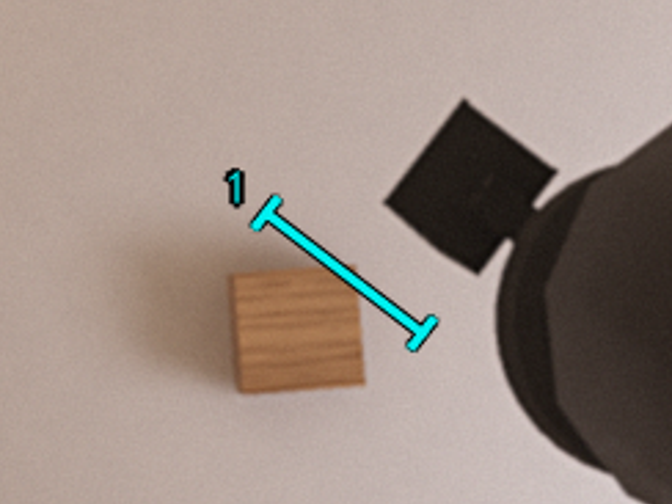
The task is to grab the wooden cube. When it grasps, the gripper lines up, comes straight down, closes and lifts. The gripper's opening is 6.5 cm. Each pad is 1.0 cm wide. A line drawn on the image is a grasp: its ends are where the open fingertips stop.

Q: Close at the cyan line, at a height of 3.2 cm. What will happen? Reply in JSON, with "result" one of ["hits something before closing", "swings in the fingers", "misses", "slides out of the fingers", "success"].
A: {"result": "slides out of the fingers"}
